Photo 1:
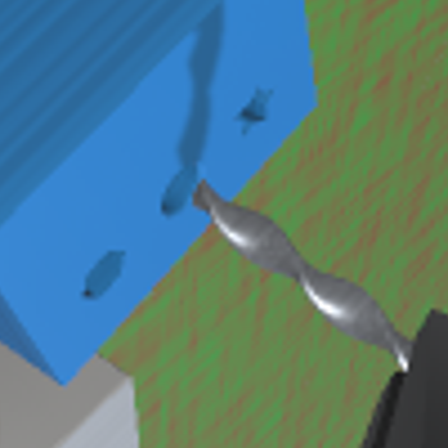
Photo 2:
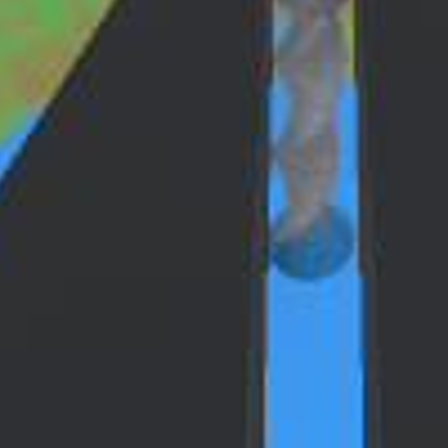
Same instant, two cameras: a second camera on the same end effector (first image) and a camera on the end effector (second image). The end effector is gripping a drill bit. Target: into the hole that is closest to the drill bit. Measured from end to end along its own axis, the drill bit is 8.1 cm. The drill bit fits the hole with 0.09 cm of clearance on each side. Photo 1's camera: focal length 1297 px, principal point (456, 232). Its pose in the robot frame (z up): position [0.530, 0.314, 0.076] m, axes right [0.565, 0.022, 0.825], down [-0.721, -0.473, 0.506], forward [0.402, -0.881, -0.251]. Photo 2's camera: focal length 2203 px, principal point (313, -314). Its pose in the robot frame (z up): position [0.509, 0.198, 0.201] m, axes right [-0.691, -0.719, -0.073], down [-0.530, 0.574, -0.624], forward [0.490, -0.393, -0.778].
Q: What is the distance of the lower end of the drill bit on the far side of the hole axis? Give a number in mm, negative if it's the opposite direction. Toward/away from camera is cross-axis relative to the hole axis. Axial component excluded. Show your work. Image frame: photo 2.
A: Photo 2: leading end at (300, 221), hole at (308, 237)
Photo 1: leading end at (199, 193), hole at (182, 189)
Let g be the gap along the axis, d the offset away from photo 2's camera, and s the offset to the right in photo 2
s ≈ -0.6 mm
In photo 2 it looks 1.7 mm out along the axis: 0.42 g + 0.91 d = 1.7
In photo 1 it looks 2.5 mm out along the axis: 0.9 g + 0.35 d + 0.26 s = 2.5
Solving: g = 2.7 mm, d = 0.6 mm
Answer: 0.6
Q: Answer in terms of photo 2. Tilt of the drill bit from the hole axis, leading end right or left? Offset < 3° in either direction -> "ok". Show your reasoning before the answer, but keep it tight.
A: Leading end at (300, 221)
30 mm back along its center line: (307, 72)
If it were straight, that would be at (275, 80)
The difference has a component of 33.1 px right
At about 10.83 px/mm, that's 33.1 / 10.83 = 3.1 mm
Its back end leans asin(3.1 / 30) = 6° that way, so its leading end points left
Answer: left
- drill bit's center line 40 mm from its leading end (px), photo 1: (404, 350)
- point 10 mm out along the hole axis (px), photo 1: (233, 222)
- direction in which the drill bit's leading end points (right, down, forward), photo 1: [-0.79, -0.58, 0.19]
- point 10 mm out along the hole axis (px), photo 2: (301, 194)
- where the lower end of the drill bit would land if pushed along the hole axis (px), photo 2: (302, 233)
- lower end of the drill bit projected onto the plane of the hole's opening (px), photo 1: (186, 184)
